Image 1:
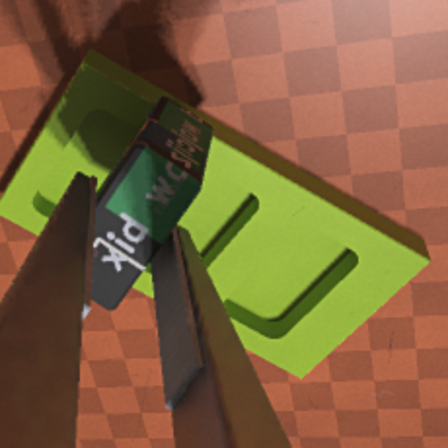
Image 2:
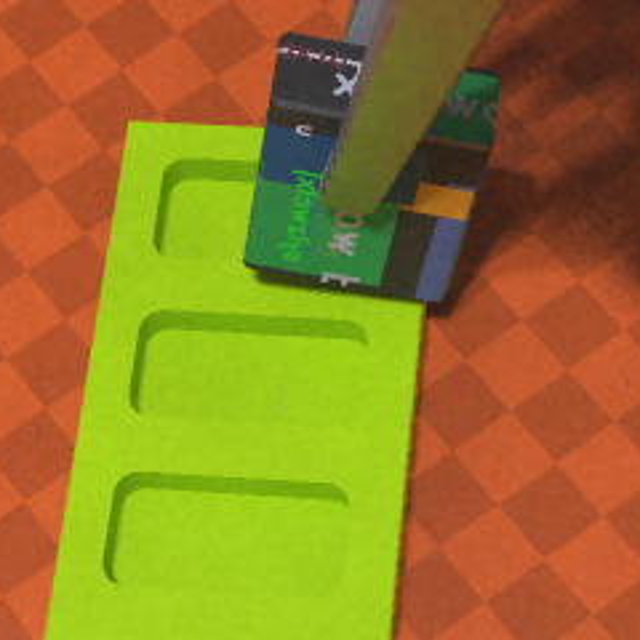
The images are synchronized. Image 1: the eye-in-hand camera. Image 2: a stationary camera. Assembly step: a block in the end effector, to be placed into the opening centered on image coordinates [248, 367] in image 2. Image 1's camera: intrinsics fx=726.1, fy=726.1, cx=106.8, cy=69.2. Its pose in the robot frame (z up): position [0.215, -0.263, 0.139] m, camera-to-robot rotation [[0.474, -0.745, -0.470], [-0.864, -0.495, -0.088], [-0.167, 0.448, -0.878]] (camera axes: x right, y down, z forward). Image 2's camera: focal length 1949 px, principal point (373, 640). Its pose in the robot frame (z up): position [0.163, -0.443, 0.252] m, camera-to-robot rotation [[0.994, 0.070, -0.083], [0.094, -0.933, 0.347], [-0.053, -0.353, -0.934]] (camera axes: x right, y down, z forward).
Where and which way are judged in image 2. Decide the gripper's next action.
Tilt the block's tail end 13.7° left and 6.0° towards the camera, pivoting on its leading end. Shift the block 17 mm left and 14 mm towards the camera. Then slide it straight in.
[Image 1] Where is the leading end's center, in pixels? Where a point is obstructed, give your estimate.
(151, 165)
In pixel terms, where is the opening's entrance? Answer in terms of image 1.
(191, 231)
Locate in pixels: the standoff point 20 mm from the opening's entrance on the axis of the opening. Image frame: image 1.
(185, 294)
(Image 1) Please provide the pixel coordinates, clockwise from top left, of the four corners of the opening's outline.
(197, 162), (265, 201), (185, 293), (123, 258)
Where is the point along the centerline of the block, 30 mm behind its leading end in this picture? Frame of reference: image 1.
(127, 222)
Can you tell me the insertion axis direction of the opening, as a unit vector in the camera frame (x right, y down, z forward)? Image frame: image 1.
[0.17, -0.45, 0.88]
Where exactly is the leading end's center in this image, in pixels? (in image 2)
(347, 252)
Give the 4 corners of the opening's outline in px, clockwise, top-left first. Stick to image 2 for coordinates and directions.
(142, 308), (370, 321), (358, 429), (125, 415)
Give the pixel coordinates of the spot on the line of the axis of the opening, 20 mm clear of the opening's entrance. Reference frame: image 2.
(231, 295)
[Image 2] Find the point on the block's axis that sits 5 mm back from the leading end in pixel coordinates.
(353, 229)
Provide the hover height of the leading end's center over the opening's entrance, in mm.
4 mm
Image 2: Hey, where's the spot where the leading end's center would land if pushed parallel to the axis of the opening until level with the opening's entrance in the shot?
(349, 267)
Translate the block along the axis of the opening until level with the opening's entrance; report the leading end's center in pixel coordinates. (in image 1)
(153, 155)
